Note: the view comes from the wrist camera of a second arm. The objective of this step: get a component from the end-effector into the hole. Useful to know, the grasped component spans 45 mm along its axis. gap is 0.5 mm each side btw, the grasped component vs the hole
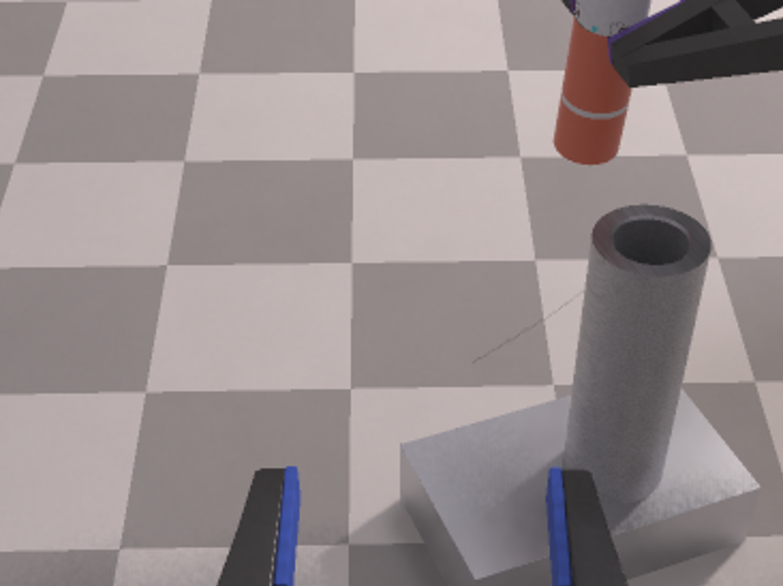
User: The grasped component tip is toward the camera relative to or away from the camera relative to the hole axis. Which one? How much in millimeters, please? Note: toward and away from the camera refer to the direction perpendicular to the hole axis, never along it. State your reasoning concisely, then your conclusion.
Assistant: Tip at [585, 145], hole at [651, 239]
Gap along the axis ≈ 2.8 mm
Pushed straight in, it lands at [584, 160]
Its miss has a component of 71.0 px away from the camera
Scale that way ≈ 3.74 px/mm
Offset = 71.0 / 3.74 = 19.0 mm
So: 19.0 mm away

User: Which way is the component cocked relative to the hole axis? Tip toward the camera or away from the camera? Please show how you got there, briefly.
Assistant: Tip at [585, 145]
20 mm back along its center line: [607, 33]
If it were straight, that would be at [599, 25]
The difference has a component of 6.5 px toward the camera
At about 3.38 px/mm, that's 6.5 / 3.38 = 1.9 mm
Its upper end leans asin(1.9 / 20) = 5° that way, so its tip points away from the camera
So: Away

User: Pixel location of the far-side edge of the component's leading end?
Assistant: [589, 125]

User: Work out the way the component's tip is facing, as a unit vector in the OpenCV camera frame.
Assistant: [-0.05, 0.58, 0.81]
